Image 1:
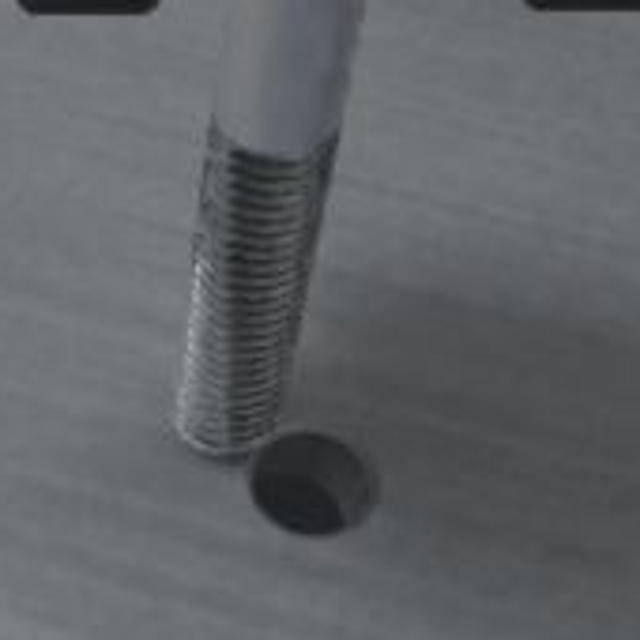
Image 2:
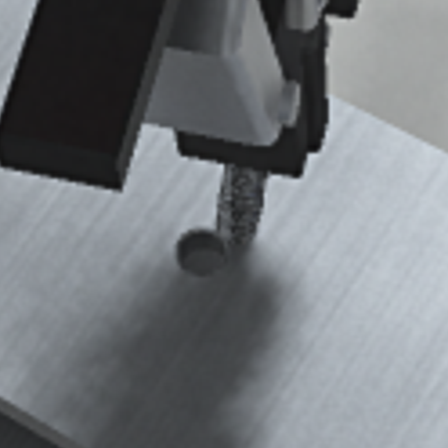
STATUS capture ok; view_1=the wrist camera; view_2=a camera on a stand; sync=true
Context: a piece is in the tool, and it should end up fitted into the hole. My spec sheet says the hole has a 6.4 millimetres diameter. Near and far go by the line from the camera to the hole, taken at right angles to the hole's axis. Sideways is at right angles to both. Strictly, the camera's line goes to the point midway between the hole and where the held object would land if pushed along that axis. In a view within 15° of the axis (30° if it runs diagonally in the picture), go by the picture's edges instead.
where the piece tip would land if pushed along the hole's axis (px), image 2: [236, 227]
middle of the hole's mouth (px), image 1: [312, 478]
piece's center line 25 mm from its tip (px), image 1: [284, 75]
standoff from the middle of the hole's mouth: 0.6 mm
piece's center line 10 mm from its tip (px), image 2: [244, 183]
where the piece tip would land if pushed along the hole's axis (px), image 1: [222, 418]

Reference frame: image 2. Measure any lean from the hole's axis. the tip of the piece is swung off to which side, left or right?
left

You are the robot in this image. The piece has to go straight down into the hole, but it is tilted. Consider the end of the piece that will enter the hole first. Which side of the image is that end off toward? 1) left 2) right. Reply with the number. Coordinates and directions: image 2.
1

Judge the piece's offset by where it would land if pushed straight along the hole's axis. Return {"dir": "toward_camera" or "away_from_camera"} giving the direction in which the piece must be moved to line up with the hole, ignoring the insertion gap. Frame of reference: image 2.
{"dir": "toward_camera"}

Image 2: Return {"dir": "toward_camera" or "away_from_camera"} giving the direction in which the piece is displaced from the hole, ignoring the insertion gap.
{"dir": "away_from_camera"}
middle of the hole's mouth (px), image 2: [201, 251]
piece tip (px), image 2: [236, 224]
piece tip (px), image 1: [225, 413]
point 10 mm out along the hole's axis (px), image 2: [197, 215]

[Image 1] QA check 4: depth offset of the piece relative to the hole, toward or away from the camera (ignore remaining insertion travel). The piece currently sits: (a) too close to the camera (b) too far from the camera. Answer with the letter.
b
